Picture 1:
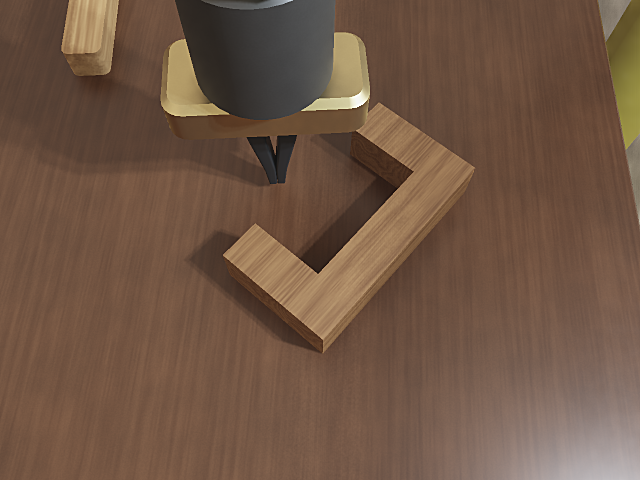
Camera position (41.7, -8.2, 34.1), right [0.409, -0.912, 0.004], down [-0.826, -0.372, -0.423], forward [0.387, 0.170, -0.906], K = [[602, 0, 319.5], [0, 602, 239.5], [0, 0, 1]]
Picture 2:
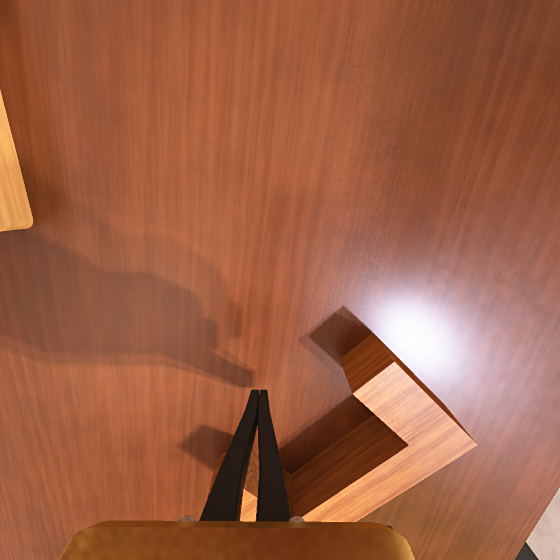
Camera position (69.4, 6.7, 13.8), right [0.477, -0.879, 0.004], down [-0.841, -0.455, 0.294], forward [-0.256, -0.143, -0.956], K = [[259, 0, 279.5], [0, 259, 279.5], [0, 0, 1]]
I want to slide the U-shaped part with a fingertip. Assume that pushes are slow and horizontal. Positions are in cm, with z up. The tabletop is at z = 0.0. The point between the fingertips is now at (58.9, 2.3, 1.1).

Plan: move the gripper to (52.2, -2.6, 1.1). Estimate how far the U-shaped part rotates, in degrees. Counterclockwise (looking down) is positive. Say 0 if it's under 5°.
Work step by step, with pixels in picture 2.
The push goes from (259, 398) to (279, 495).
In picture 2, it goes mostly down.
The center of mass is at (340, 460). Projected to the push's height, it's at (338, 454).
The push's line passes left of the center of mass.
Pushing down, left of the center of mass, turns it counterclockwise.
Answer: 19

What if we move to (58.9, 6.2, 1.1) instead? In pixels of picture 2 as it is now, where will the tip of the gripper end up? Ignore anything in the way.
(199, 371)

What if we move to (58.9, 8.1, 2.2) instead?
(159, 371)

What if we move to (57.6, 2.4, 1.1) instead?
(248, 412)

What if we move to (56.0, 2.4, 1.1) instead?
(236, 431)
